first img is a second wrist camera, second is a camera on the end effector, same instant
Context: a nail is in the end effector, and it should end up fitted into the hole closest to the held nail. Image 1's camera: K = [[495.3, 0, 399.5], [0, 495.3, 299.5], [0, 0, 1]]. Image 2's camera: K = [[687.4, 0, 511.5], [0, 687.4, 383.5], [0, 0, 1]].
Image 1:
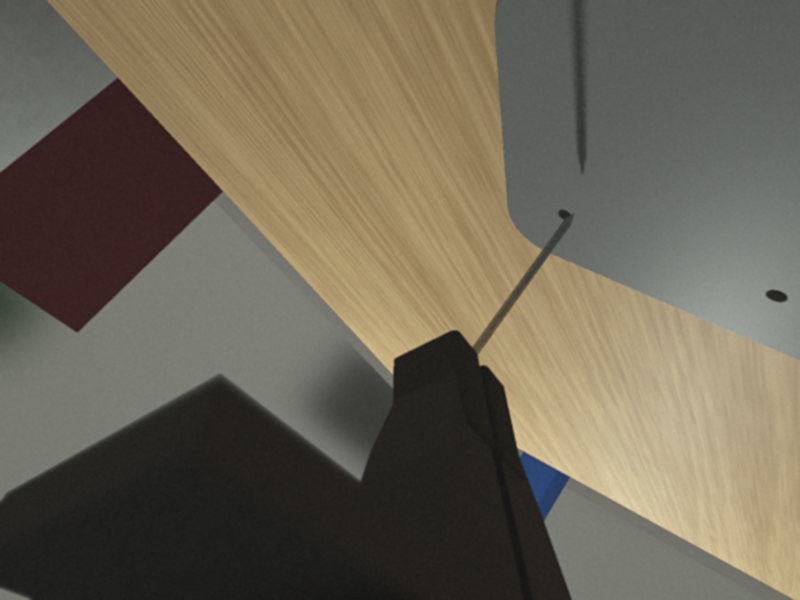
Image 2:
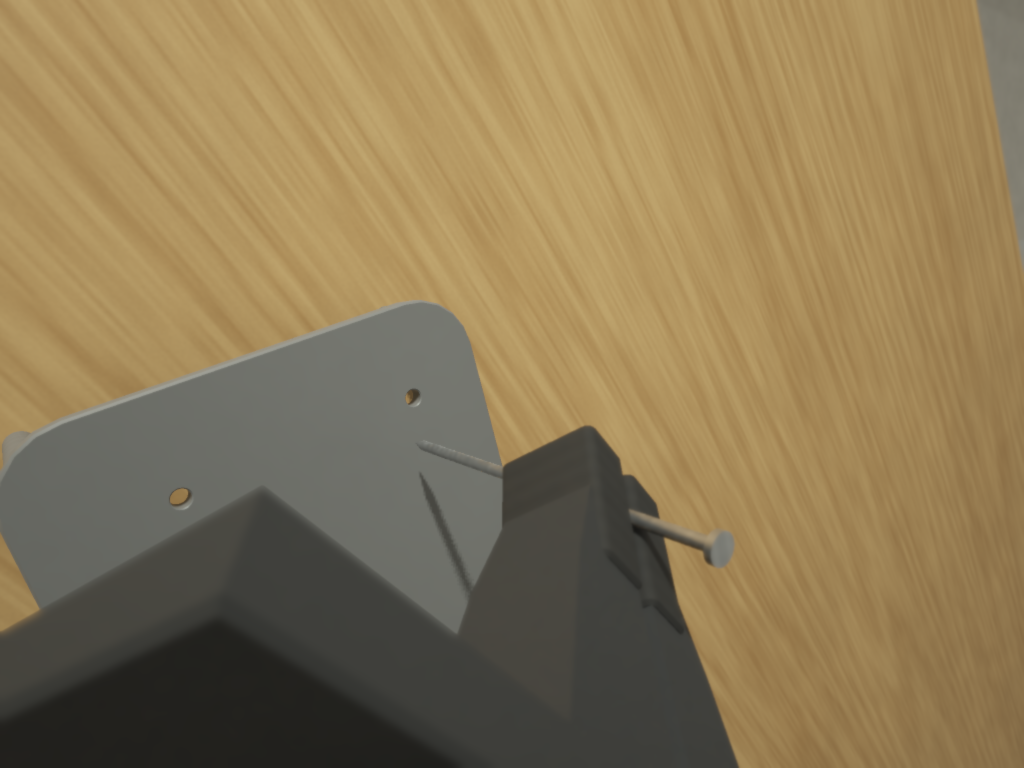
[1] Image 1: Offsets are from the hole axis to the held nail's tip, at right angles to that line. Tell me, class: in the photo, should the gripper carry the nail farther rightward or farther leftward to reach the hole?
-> It should carry it farther leftward.

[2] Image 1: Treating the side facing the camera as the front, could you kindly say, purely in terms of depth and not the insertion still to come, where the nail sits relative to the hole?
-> In front of it

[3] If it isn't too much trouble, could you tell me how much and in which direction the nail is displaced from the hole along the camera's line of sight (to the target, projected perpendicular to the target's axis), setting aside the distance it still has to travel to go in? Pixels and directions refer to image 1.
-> 7.8 mm toward the camera
